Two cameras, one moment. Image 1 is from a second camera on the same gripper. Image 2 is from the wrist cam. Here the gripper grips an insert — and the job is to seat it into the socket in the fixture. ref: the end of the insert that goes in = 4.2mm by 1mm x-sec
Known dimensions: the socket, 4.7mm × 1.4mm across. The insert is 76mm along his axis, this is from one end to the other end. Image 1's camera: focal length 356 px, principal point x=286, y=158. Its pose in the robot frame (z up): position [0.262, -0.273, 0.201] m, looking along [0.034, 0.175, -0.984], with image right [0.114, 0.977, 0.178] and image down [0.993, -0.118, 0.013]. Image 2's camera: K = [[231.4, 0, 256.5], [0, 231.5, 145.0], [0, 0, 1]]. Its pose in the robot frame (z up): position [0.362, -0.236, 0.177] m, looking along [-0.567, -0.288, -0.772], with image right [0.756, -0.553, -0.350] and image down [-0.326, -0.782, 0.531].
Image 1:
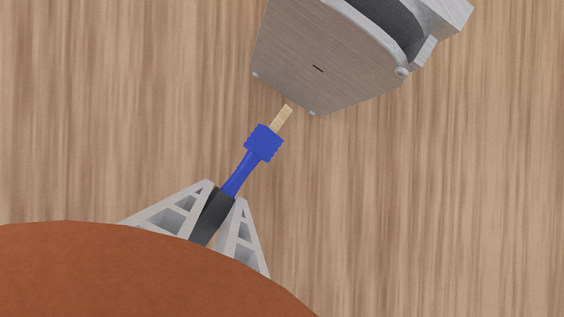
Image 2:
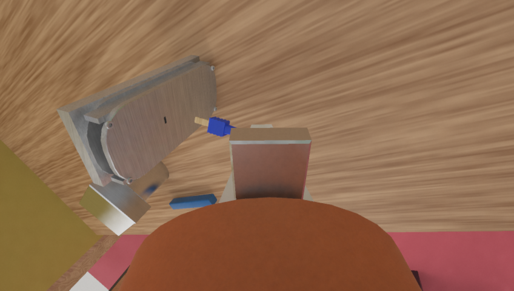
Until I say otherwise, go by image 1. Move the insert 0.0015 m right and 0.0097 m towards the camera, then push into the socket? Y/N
No. Tilt the insert's rear end 3° right, pivoting on its leading end. Turn it 21° counterclockwise, as seen from its rear end. Then make that move, and slide it straight in.
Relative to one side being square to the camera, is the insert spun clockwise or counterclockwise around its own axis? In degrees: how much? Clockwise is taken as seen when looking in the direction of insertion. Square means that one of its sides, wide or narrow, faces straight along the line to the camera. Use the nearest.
Hard to tell from this view: somewhere between 48° clockwise and 4° clockwise. A closer look or another angle would help.
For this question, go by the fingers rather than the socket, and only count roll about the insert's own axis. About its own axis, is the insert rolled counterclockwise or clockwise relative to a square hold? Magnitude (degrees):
Hard to tell from this view: somewhere between 39° clockwise and 6° counterclockwise. A closer look or another angle would help.
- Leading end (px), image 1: x=289, y=107
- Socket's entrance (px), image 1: x=318, y=68
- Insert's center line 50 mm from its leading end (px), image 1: x=215, y=209
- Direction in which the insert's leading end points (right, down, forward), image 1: [0.58, -0.81, 0.10]
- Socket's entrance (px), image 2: x=165, y=120
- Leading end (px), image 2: x=195, y=119
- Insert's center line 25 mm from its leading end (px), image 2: x=228, y=129
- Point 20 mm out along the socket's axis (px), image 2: x=191, y=126
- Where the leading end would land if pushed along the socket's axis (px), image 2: x=174, y=114
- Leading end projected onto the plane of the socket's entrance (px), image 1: x=310, y=73
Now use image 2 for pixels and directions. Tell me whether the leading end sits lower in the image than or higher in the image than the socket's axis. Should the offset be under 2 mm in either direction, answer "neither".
Higher
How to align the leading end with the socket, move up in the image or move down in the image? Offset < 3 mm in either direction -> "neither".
Down
